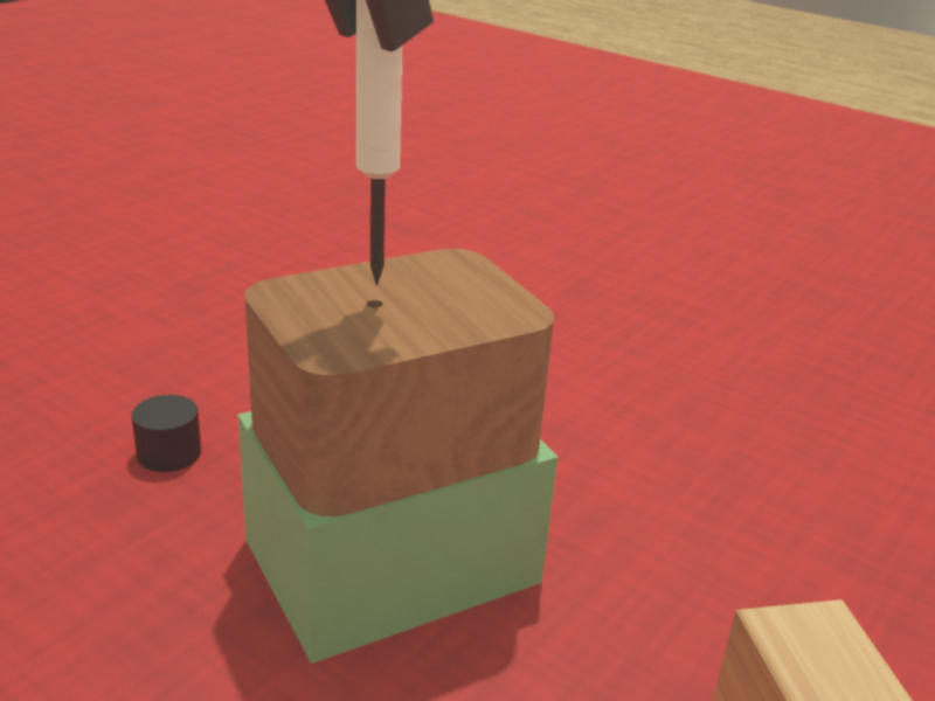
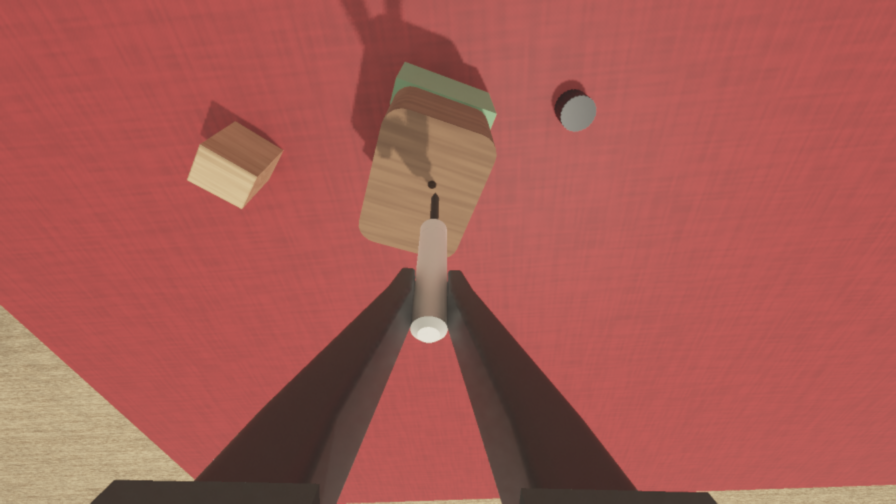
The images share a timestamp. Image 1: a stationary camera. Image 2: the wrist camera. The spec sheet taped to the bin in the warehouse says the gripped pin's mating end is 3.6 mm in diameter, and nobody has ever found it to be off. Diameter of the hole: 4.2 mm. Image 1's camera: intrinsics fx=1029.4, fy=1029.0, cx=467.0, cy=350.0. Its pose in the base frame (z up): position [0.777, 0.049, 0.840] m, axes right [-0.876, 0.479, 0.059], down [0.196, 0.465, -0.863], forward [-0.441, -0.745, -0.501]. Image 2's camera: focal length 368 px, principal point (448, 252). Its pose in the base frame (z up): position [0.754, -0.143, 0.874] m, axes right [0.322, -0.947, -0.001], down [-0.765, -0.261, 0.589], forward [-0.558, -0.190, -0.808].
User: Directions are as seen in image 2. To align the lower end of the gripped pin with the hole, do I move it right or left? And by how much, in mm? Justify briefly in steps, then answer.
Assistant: Tip at (435, 192), hole at (432, 184)
Gap along the axis ≈ 4.0 mm
Pushed straight in, it lands at (435, 188)
Its miss has a component of 4.0 px right
Scale that way ≈ 2.17 px/mm
Offset = 4.0 / 2.17 = 1.8 mm
=> 1.8 mm left
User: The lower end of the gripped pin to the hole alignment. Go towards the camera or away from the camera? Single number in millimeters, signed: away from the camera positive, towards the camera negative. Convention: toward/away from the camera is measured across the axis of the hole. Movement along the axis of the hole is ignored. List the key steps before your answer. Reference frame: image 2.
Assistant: Image 2: tip at (435, 192), hole at (432, 184)
Image 1: tip at (376, 285), hole at (374, 303)
Let g be the gap along the axis, d the offset away from image 2's camera, and s the offset to the right in image 2
s ≈ 1.8 mm
In image 2 it looks 3.5 mm out along the axis: 0.44 g + 0.9 d - 0.01 s = 3.5
In image 1 it looks 4.8 mm out along the axis: 0.89 g + 0.29 d + 0.36 s = 4.8
Solving: g = 4.0 mm, d = 1.9 mm
=> -1.9
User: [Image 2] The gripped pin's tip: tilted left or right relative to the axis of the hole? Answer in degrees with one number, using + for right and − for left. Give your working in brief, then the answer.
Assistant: Tip at (435, 192)
50 mm back along its center line: (432, 259)
If it were straight, that would be at (431, 259)
The difference has a component of 0.9 px right
At about 2.91 px/mm, that's 0.9 / 2.91 = 0.3 mm
Its rear end leans asin(0.3 / 50) = 0° that way
=> 0
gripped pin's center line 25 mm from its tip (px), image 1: (377, 191)
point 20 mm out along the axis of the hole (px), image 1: (376, 230)
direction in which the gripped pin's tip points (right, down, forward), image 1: [-0.05, 0.87, 0.50]
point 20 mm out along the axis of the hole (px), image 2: (430, 206)
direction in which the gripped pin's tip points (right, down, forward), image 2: [-0.01, -0.59, 0.81]
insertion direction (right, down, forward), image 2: [0.00, -0.59, 0.81]
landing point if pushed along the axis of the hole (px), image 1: (376, 299)
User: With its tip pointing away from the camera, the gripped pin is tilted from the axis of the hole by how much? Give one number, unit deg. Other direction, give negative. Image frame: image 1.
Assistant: 0
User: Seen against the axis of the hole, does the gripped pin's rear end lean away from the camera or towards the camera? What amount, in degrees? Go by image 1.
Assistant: 0°
